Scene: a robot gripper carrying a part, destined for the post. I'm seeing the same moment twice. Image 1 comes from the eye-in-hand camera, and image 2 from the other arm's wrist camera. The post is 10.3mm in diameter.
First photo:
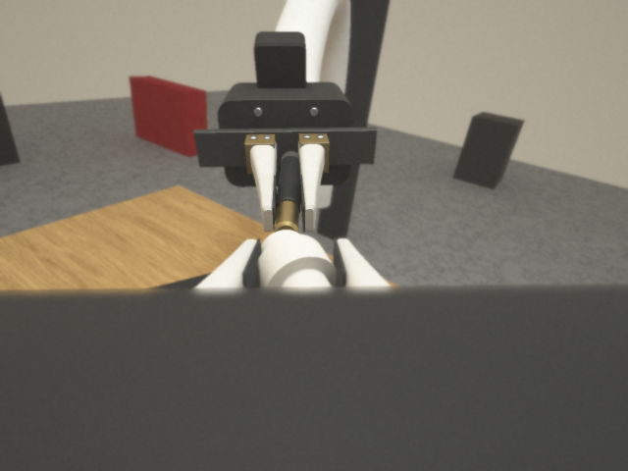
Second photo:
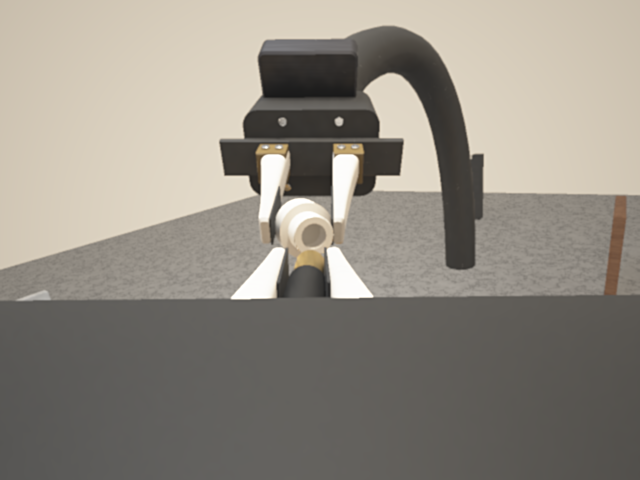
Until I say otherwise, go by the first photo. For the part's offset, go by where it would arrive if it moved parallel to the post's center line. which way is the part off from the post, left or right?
left
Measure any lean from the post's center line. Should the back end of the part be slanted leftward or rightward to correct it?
It should be slanted leftward.
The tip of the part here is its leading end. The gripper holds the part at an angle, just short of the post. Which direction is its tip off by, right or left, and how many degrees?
Left, 19 degrees
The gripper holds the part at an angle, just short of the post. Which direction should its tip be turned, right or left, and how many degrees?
Right, 19 degrees
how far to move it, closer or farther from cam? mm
farther, 5.1 mm
